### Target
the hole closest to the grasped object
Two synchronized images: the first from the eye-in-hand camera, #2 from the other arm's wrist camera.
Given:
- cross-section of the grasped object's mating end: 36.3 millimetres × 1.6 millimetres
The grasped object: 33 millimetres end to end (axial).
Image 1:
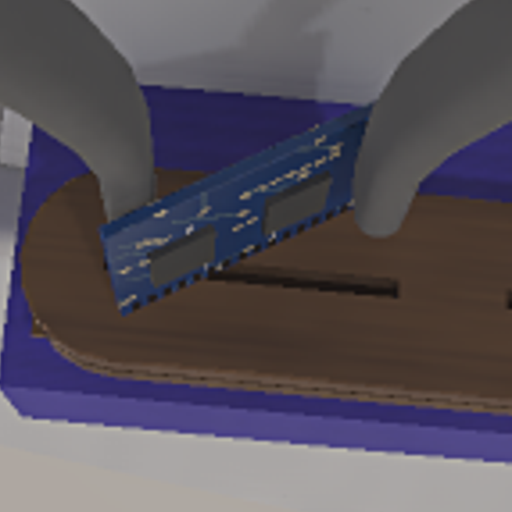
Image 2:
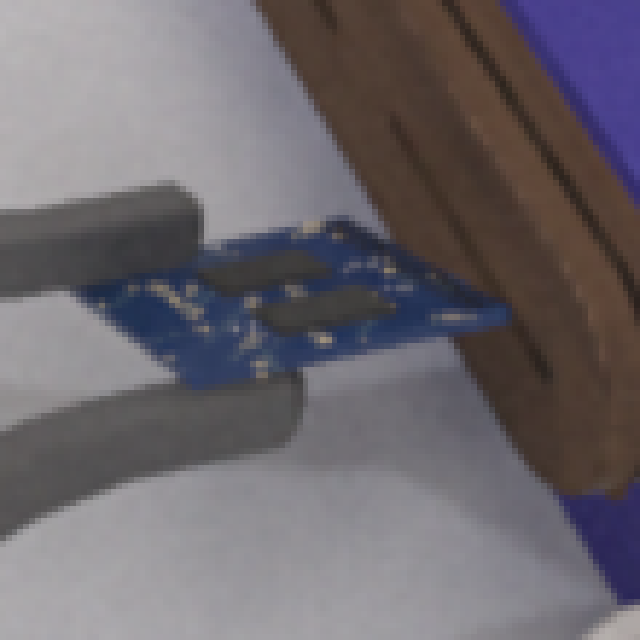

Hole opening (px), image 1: [251, 274]
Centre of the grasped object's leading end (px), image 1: [254, 248]
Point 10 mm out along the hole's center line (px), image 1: [254, 252]
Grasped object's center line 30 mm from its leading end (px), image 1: [264, 166]
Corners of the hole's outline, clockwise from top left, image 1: [104, 251], [400, 279], [398, 298], [102, 270]
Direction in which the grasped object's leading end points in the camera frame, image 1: [0.00, 0.20, 0.98]
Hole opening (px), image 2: [466, 243]
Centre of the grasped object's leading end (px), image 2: [424, 266]
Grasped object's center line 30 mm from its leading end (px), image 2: [146, 323]
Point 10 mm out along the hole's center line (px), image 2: [376, 261]
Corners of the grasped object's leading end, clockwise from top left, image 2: [346, 215], [511, 306], [512, 322], [347, 230]
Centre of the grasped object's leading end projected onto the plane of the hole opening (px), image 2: [462, 258]
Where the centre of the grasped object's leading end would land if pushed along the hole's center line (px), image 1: [253, 257]

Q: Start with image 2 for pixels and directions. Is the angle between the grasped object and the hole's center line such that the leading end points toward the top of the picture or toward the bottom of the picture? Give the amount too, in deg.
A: 0°

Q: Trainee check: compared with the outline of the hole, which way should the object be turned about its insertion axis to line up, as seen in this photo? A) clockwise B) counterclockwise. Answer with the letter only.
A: A

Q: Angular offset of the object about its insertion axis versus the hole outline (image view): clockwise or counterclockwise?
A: counterclockwise

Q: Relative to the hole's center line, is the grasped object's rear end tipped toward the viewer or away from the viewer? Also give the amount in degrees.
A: 0°

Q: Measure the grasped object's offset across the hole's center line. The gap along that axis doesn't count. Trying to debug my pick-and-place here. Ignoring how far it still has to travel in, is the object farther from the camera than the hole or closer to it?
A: Farther

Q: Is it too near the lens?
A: No

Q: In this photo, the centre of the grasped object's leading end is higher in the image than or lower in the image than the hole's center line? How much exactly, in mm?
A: Lower, 1.4 mm

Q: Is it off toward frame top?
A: No

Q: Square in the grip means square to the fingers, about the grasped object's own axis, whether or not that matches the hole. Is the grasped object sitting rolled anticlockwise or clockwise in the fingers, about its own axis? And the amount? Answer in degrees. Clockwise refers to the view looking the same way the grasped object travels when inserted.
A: Anticlockwise, 26°
